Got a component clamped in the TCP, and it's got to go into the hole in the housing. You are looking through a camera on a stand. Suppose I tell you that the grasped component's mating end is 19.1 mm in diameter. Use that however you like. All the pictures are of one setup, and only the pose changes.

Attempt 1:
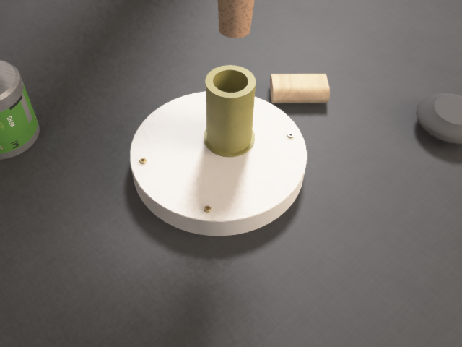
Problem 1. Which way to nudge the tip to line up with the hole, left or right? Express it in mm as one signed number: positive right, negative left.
-1.5
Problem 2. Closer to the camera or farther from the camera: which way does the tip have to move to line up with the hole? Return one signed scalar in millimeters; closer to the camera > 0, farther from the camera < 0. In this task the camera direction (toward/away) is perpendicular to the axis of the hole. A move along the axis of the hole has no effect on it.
4.5

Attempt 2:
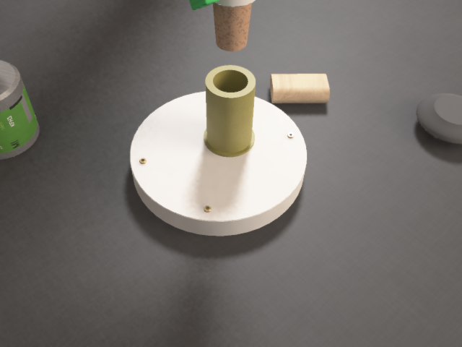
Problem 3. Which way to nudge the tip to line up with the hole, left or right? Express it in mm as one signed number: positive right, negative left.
0.0
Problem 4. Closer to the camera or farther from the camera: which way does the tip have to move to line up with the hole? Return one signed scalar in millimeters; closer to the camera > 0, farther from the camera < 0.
0.0

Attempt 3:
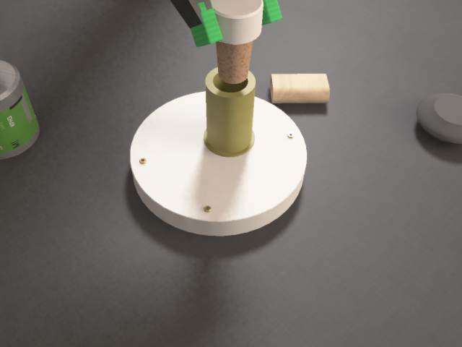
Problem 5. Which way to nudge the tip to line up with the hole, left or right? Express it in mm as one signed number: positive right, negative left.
-1.4
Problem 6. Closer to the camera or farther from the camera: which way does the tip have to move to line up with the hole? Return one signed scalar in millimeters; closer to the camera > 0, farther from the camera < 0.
-4.5

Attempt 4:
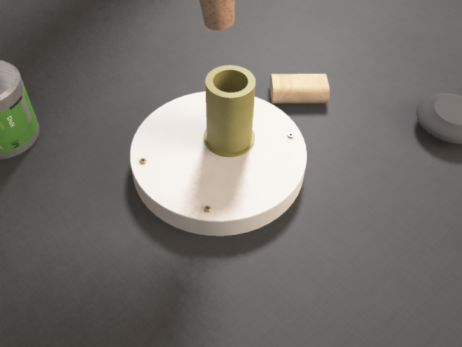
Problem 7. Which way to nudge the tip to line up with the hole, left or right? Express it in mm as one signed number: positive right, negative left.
6.5
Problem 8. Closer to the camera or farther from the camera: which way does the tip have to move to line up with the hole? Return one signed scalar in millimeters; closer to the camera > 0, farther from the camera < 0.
12.2
